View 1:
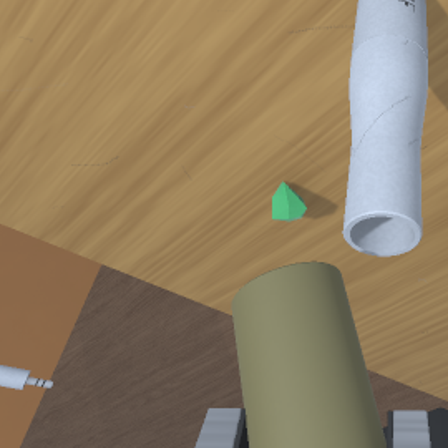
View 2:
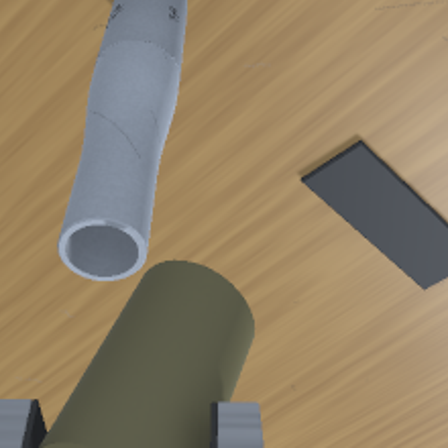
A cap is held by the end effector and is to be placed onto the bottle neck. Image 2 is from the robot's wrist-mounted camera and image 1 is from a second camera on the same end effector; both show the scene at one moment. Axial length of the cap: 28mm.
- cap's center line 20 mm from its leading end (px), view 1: (314, 426)

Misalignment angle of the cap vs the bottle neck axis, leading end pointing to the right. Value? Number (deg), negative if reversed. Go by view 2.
20

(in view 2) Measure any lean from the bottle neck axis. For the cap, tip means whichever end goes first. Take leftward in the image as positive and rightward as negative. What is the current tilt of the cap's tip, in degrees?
-20°
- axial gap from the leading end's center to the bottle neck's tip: 10.1 mm
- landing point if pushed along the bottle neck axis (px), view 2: (198, 252)
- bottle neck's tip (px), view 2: (102, 251)
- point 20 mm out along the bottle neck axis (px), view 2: (76, 377)
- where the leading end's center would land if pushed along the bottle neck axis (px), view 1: (297, 234)
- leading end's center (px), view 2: (195, 310)
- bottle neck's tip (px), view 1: (382, 235)
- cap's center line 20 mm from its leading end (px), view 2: (132, 440)
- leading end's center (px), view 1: (287, 289)

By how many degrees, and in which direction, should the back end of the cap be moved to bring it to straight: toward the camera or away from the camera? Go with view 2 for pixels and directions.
4°, away from the camera

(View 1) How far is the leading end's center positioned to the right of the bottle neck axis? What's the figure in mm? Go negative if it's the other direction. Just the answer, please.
-14.9

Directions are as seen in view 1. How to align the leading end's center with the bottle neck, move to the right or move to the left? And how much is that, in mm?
right, 14.9 mm
